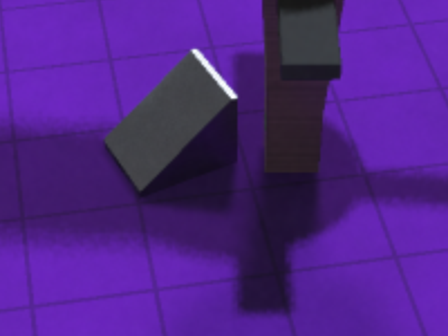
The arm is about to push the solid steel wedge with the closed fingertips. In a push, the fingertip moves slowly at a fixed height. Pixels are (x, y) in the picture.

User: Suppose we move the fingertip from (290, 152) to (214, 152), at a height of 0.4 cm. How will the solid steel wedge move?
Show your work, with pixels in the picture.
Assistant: In the picture, it goes mostly left.
The center of mass is at (182, 127). Projected to the push's height, it's at (182, 140).
The push's line passes below the center of mass.
Pushing left, below the center of mass, turns it clockwise.
Answer: It slides, and turns clockwise by about 20° (seen from above).
